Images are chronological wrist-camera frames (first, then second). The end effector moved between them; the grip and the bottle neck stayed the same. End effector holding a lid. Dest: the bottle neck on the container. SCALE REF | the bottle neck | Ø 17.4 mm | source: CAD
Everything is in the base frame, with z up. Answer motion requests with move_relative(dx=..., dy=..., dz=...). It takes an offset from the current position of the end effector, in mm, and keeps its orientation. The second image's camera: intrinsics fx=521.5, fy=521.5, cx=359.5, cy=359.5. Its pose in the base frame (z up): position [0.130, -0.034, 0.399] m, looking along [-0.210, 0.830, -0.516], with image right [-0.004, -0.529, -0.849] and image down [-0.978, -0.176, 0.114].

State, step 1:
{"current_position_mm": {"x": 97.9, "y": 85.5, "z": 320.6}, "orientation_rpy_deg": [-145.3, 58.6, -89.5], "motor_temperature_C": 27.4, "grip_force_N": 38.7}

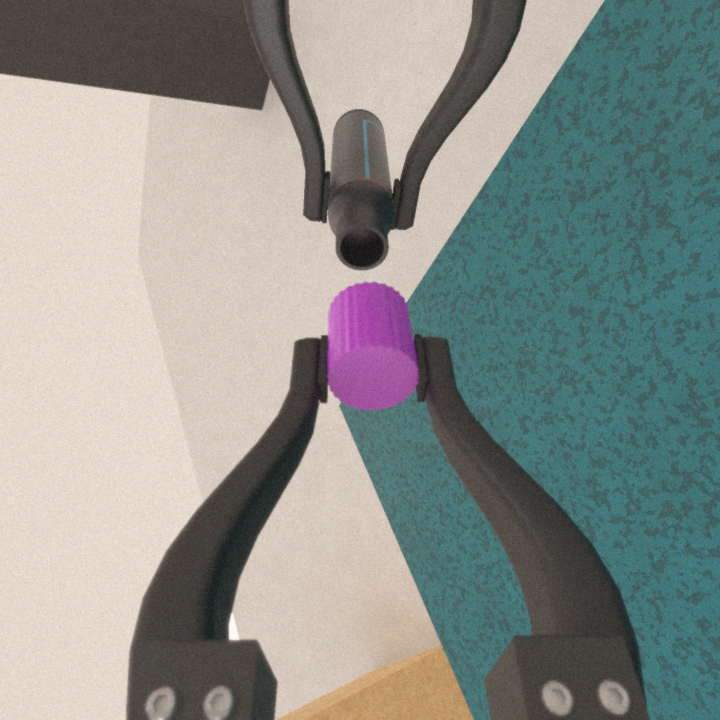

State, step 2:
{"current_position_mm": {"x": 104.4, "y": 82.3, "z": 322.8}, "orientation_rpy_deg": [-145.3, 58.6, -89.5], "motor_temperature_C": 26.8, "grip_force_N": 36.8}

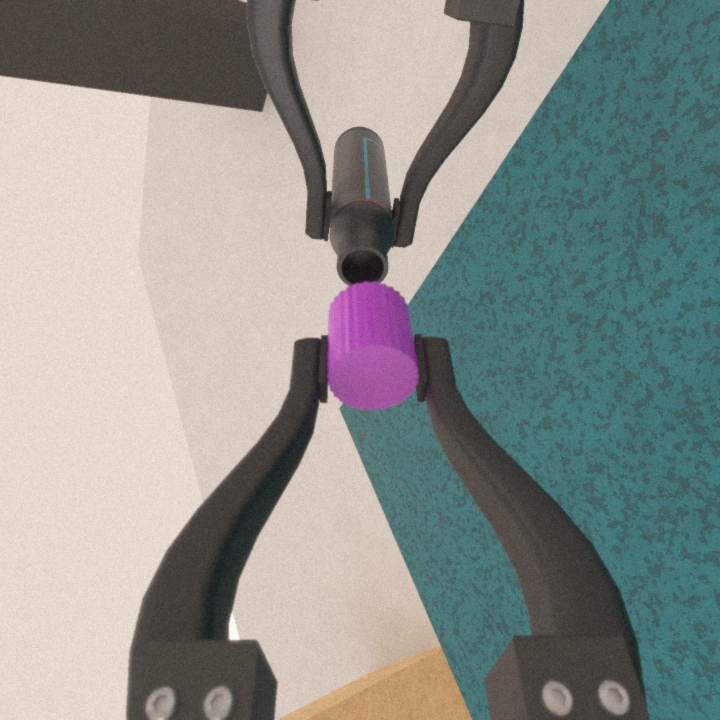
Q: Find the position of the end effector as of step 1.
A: {"x": 97.9, "y": 85.5, "z": 320.6}

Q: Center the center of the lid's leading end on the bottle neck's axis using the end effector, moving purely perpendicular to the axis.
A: move_relative(dx=-3.6, dy=2.4, dz=-0.1)

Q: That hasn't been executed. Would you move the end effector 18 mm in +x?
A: move_relative(dx=18.0, dy=0.0, dz=0.0)
